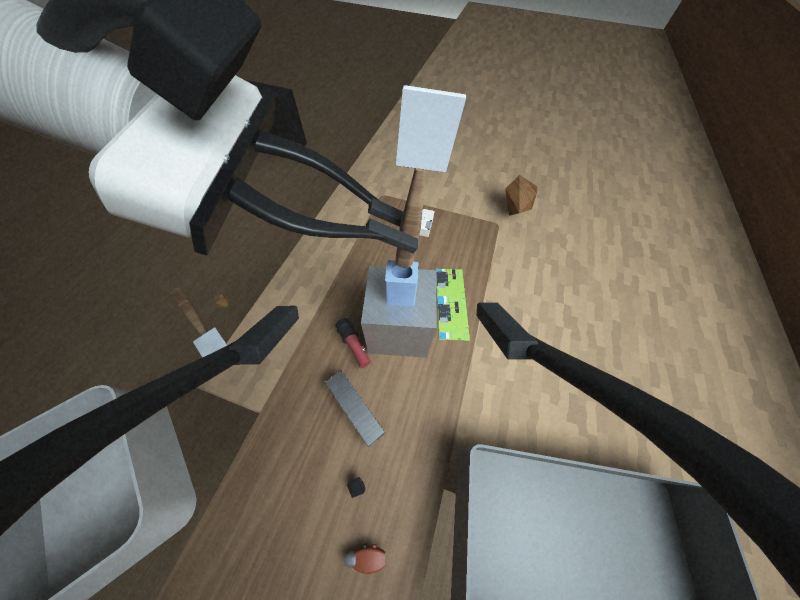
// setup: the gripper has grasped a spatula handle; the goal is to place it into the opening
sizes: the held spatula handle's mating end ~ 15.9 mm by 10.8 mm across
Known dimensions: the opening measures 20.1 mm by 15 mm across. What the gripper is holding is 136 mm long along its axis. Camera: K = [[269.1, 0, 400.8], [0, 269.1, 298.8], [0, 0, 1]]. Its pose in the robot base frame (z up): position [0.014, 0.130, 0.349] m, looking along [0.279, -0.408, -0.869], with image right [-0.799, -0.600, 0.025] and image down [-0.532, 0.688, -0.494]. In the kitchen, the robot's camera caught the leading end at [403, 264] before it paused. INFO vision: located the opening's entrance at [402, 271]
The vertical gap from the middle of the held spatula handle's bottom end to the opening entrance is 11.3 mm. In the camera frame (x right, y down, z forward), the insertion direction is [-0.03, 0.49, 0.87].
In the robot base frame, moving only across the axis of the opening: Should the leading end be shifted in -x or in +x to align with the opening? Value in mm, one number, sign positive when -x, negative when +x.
-1.2

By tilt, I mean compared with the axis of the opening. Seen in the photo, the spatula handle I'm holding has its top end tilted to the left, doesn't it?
No

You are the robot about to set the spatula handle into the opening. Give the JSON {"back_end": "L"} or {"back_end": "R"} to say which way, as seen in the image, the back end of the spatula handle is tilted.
{"back_end": "R"}

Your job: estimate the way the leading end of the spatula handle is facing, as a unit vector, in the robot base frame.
[0.06, 0.04, -1.00]

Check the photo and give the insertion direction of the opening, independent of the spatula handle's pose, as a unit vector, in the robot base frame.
[0.00, 0.00, -1.00]

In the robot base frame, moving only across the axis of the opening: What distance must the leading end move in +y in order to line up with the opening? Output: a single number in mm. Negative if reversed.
+0.1

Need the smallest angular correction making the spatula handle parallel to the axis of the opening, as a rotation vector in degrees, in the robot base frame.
[-2, 4, 0]

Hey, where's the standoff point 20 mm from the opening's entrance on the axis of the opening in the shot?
[402, 258]

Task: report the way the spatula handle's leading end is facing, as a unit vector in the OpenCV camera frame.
[-0.10, 0.49, 0.87]

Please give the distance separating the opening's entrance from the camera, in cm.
25.5 cm

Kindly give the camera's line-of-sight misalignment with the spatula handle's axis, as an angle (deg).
37°

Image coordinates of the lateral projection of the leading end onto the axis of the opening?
[402, 264]

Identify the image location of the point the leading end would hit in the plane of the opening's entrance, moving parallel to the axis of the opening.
[403, 272]

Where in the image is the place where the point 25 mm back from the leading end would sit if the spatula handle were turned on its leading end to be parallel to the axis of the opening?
[404, 246]
